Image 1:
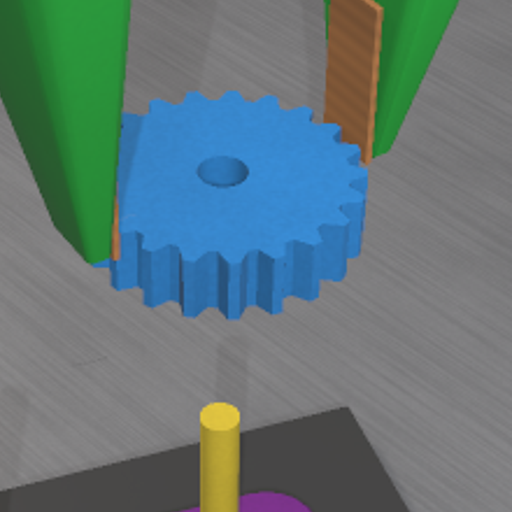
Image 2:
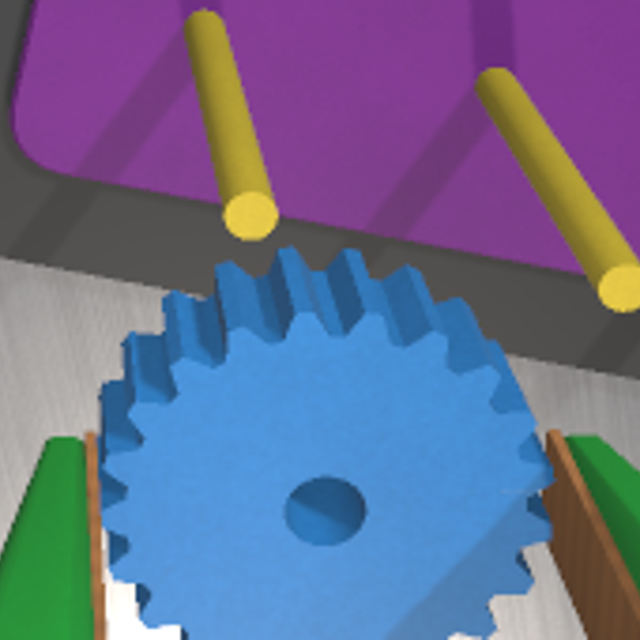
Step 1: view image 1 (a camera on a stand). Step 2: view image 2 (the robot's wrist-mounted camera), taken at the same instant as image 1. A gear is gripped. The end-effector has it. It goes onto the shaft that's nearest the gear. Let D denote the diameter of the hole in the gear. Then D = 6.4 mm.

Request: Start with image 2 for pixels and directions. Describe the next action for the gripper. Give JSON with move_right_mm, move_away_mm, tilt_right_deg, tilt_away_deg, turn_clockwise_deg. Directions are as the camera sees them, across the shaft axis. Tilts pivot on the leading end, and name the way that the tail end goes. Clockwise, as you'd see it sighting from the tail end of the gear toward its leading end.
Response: {"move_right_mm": 0.0, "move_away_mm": 0.0, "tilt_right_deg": 0, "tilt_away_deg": 0, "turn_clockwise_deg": 0}
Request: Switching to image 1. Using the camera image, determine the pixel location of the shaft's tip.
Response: (219, 416)
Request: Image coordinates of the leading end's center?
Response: (222, 226)
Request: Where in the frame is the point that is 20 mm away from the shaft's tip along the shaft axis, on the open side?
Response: (221, 307)
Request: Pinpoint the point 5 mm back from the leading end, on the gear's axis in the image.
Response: (222, 195)
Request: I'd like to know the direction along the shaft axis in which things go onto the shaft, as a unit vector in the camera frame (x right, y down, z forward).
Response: [0.00, 0.76, 0.65]
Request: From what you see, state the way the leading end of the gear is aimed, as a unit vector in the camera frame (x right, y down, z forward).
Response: [-0.01, 0.76, 0.65]
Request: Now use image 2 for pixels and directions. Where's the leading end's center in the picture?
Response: (306, 435)
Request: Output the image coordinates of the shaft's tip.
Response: (251, 216)
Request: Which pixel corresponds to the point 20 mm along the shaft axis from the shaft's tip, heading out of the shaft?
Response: (281, 335)
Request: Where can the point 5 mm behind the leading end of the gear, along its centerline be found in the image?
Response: (316, 478)
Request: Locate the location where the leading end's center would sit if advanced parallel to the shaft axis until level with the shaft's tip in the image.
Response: (250, 216)
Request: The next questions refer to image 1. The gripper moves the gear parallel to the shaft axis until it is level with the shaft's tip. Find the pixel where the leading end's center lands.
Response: (220, 416)
